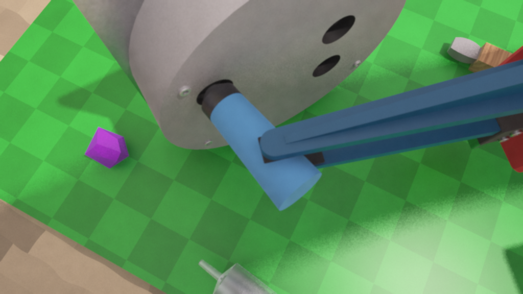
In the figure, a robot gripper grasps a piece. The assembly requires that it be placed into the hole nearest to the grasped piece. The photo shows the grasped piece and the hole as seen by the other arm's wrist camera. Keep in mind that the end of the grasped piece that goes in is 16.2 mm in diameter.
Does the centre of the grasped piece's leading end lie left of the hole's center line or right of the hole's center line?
left
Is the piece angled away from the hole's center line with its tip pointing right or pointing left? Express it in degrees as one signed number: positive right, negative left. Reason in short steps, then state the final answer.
Tip at (212, 91)
50 mm back along its center line: (294, 184)
If it were straight, that would be at (275, 199)
The difference has a component of 23.3 px right
At about 2.78 px/mm, that's 23.3 / 2.78 = 8.4 mm
Its rear end leans asin(8.4 / 50) = 10° that way, so its tip points left
Answer: -10
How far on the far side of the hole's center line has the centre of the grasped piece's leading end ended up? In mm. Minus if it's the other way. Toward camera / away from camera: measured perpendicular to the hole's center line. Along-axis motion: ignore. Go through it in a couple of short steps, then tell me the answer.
Tip at (212, 91), hole at (215, 92)
Gap along the axis ≈ 2.8 mm
Pushed straight in, it lands at (209, 86)
Its miss has a component of 8.6 px closer to the camera
Scale that way ≈ 1.12 px/mm
Offset = 8.6 / 1.12 = 7.7 mm
Answer: -7.7
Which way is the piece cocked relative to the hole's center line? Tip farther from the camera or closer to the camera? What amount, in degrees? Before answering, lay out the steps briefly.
If it were straight, the piece would be seen about 63° from end-on
It's seen about 60° from end-on
Its rear end leans 63 - 60 = 3° closer to the camera, so its tip points farther from the camera
Answer: 3° farther
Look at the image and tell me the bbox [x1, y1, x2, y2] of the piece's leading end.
[204, 84, 220, 99]
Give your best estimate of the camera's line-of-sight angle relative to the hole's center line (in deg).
64
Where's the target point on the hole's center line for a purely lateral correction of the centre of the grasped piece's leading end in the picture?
(218, 98)
